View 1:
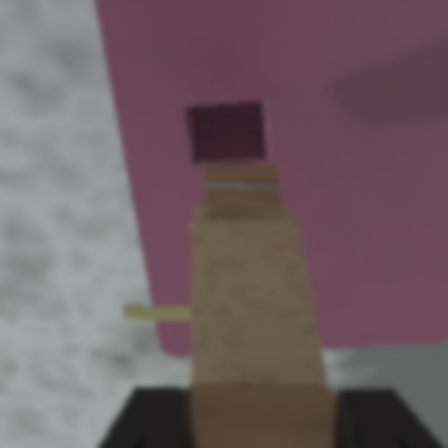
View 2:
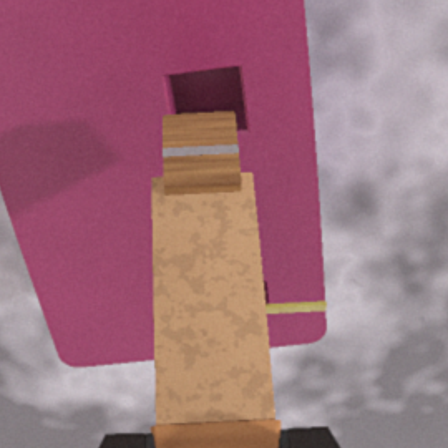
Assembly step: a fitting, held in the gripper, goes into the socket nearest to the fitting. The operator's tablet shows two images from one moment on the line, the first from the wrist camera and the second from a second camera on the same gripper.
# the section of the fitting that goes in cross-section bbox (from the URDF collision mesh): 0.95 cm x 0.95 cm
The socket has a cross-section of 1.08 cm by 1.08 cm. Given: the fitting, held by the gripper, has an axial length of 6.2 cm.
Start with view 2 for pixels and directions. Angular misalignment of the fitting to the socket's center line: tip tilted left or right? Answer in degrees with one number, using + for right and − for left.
-1
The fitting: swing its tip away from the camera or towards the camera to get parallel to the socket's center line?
away
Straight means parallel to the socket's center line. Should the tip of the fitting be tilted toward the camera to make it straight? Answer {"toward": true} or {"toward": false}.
{"toward": false}
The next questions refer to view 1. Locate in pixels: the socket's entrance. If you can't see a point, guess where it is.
(227, 134)
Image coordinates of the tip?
(239, 194)
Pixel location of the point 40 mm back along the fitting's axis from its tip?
(257, 394)
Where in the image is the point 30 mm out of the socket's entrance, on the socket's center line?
(239, 304)
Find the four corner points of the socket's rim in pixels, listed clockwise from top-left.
(186, 108), (263, 102), (267, 159), (193, 165)
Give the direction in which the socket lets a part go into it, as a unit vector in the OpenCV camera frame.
[0.03, -0.57, 0.82]
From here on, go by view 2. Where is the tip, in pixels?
(199, 135)
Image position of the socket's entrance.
(206, 104)
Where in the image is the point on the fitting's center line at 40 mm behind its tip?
(215, 412)
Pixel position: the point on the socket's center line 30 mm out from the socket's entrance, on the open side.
(212, 229)
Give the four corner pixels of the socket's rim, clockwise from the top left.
(164, 77), (239, 67), (247, 131), (175, 139)
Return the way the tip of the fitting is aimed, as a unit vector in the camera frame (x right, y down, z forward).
[-0.03, -0.86, 0.51]
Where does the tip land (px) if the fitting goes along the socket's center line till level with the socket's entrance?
(198, 97)
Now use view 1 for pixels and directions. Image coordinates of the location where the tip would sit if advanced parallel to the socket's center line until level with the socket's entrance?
(235, 141)
